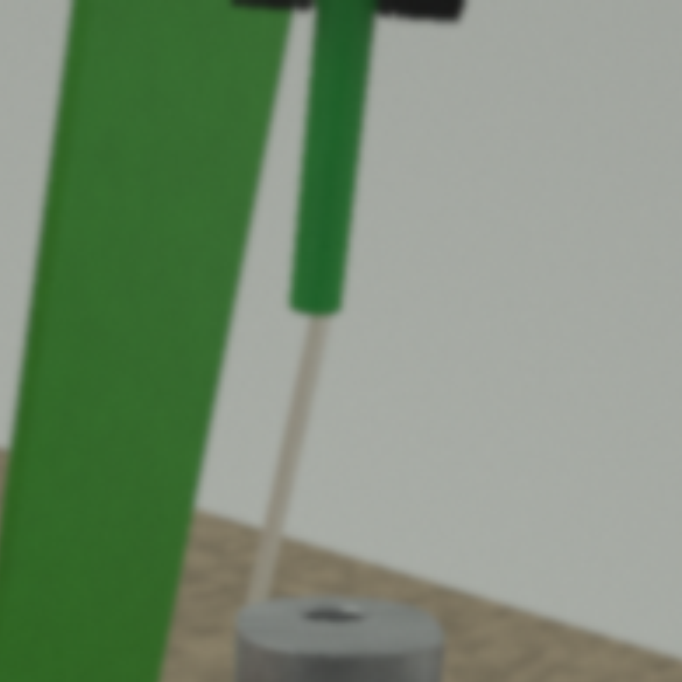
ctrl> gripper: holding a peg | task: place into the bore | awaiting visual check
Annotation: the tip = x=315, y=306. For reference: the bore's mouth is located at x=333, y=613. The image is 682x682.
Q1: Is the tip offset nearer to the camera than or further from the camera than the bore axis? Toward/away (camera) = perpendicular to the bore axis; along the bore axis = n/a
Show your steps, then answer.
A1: Tip at x=315, y=306, bore at x=333, y=613
Gap along the axis ≈ 27.8 mm
Pushed straight in, it lands at x=302, y=621
Its miss has a component of 9.4 px nearer to the camera
Scale that way ≈ 2.39 px/mm
Offset = 9.4 / 2.39 = 3.9 mm
=> nearer

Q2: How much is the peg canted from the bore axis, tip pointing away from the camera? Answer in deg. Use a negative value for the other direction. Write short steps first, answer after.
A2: If it were straight, the peg would be seen about 90° from end-on
It's seen about 70° from end-on
Its back end leans 90 - 70 = 20° nearer to the camera, so its tip points further from the camera
=> 20

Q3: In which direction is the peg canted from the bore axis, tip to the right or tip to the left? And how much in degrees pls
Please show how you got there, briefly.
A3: Tip at x=315, y=306
20 mm back along its center line: x=342, y=40
If it were straight, that would be at x=326, y=39
The difference has a component of 17.4 px to the right
At about 12.8 px/mm, that's 17.4 / 12.8 = 1.4 mm
Its back end leans asin(1.4 / 20) = 4° that way, so its tip points to the left
=> 4° left
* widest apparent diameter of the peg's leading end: 54 px
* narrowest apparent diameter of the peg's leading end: 20 px
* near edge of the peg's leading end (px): x=313, y=316
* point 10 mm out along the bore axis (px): x=338, y=508
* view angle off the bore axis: 77°
